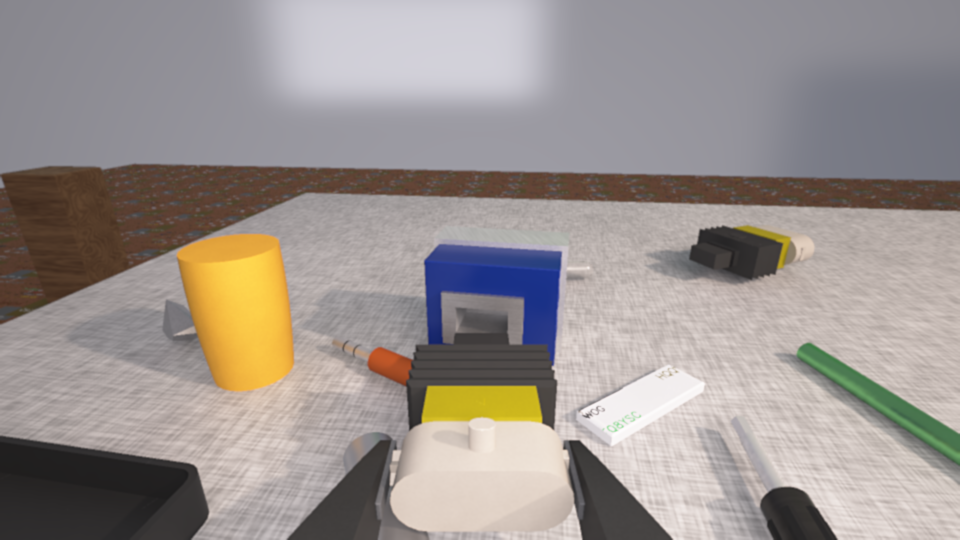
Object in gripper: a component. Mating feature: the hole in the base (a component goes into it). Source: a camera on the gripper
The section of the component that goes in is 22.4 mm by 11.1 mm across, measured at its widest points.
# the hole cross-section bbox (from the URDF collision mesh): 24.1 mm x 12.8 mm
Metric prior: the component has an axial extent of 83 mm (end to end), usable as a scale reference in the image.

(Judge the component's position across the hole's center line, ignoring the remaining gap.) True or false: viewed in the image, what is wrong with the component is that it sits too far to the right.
True
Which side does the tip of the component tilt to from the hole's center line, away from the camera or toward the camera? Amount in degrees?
away, 5.0°
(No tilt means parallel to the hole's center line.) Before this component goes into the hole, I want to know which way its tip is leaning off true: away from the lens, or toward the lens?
Away from the lens
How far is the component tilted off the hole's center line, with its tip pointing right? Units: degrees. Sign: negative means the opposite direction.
-10.3
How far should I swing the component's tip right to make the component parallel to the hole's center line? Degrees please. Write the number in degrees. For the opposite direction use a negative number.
+10.3
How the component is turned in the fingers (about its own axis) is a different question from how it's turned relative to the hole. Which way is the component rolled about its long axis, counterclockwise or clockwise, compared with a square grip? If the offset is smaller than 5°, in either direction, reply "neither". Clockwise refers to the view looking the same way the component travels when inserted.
neither
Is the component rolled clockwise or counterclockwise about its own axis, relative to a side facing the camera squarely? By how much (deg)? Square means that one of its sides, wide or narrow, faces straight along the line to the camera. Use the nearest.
clockwise, 0.3°
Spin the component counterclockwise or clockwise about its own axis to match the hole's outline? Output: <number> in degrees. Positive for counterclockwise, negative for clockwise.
0.0
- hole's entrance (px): [481, 322]
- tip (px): [481, 343]
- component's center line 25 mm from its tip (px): [481, 376]
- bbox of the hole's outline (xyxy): [455, 307, 508, 336]
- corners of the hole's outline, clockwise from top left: [455, 307], [508, 311], [507, 336], [456, 331]
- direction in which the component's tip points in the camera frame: [0.00, -0.34, 0.94]
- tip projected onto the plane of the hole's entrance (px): [488, 325]
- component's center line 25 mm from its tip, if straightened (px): [468, 377]
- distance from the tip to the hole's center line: 3.5 mm
